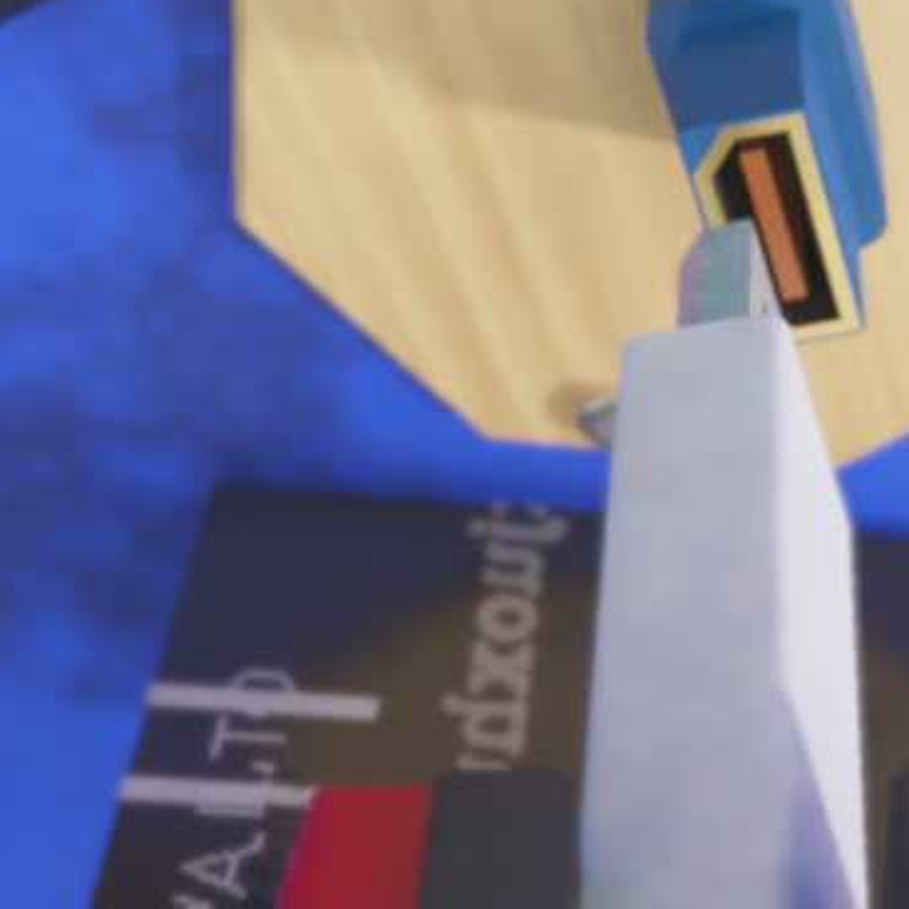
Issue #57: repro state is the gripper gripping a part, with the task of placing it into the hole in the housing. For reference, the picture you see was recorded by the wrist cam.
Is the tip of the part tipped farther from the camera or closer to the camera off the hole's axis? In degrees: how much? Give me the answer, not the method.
0°

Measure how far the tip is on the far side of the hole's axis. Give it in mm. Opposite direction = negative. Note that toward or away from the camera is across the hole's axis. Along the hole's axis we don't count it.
+1

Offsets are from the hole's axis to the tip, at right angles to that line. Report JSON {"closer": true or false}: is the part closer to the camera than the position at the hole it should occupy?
{"closer": false}

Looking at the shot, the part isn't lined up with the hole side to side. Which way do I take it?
Right

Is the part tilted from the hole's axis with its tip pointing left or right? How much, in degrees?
1° right

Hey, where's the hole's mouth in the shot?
(774, 236)

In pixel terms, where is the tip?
(740, 319)

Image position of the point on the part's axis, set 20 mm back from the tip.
(736, 603)

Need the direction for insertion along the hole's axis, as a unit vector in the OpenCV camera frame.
[0.00, -0.60, 0.80]

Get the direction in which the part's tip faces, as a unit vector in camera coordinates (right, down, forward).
[0.01, -0.60, 0.80]

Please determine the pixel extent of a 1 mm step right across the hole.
17.4

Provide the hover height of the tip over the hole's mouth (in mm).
6

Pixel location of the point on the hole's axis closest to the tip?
(776, 304)

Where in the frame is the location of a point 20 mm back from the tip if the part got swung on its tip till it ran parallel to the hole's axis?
(742, 604)

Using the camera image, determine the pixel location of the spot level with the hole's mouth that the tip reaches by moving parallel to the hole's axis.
(740, 250)

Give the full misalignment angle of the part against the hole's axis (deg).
1
